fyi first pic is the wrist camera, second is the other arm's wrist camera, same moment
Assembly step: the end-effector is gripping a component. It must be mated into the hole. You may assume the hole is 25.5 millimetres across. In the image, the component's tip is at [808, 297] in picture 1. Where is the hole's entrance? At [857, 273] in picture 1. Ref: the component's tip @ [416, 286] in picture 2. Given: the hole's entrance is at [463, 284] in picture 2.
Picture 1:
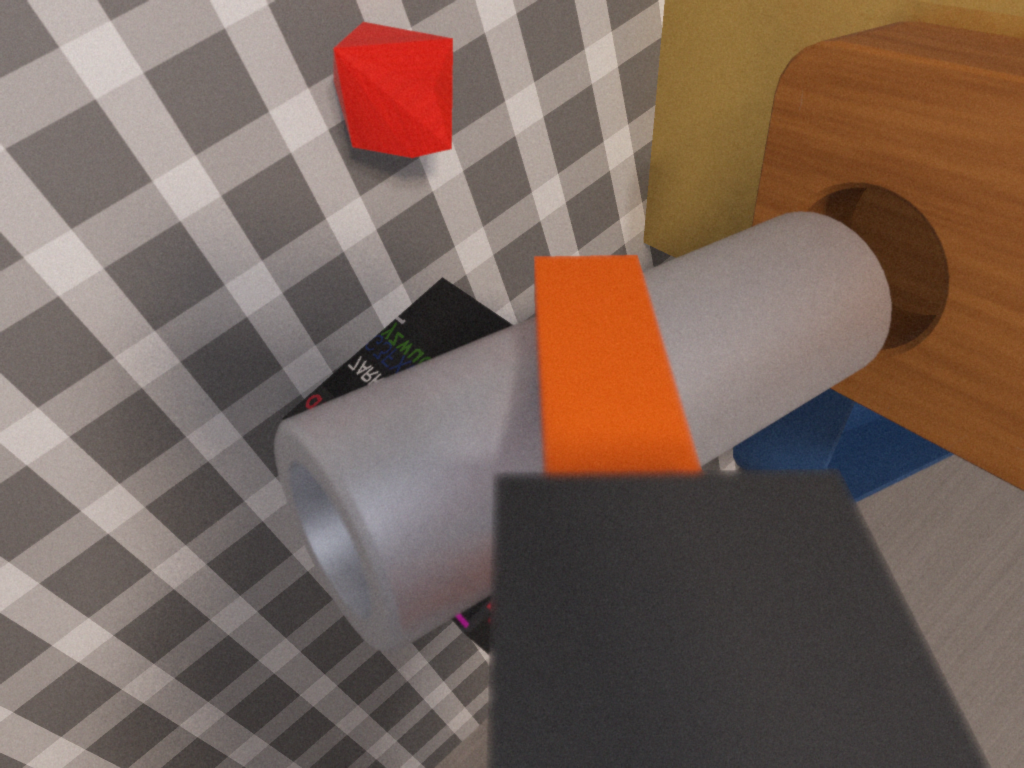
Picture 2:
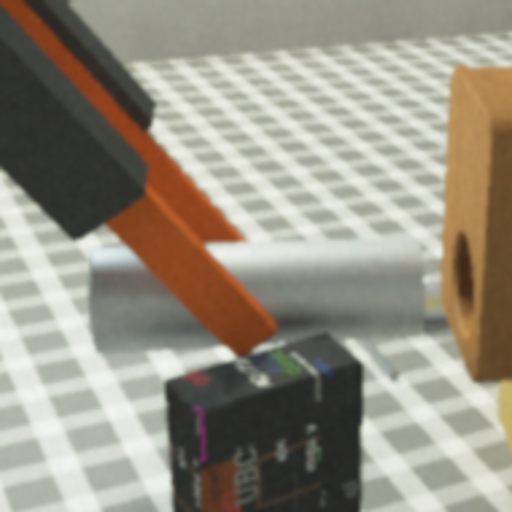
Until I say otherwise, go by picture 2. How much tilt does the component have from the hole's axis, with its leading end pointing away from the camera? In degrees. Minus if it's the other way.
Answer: 0
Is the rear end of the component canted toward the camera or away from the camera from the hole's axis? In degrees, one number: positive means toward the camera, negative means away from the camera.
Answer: 0
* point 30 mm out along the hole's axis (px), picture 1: [725, 339]
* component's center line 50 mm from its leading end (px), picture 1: [538, 434]
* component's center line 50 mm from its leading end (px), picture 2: [210, 295]
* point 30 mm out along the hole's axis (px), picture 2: [344, 289]
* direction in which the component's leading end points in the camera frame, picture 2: [0.96, -0.04, 0.28]
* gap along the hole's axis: 11.8 mm
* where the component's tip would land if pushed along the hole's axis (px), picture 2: [463, 284]
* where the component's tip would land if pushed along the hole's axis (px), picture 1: [856, 273]
